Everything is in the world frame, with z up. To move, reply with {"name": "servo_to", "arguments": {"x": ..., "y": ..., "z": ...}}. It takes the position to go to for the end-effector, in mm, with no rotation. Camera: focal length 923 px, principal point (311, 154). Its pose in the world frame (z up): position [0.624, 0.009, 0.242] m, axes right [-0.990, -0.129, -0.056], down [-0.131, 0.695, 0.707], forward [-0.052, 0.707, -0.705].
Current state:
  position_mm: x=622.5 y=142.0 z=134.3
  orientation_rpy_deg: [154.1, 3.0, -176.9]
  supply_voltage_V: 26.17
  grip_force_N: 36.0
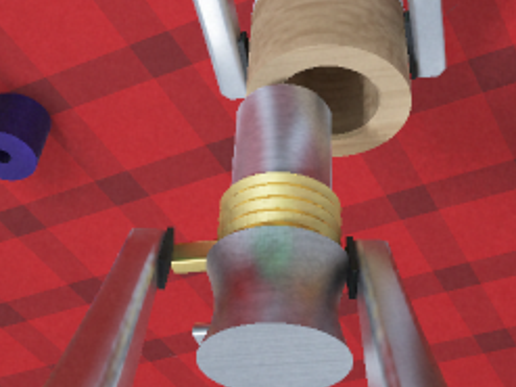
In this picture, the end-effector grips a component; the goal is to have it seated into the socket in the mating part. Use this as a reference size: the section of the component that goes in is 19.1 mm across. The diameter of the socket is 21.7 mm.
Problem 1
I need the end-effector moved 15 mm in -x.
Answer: {"name": "servo_to", "arguments": {"x": 607.5, "y": 142.0, "z": 134.3}}

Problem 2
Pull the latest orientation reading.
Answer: [154.1, 3.0, -176.9]
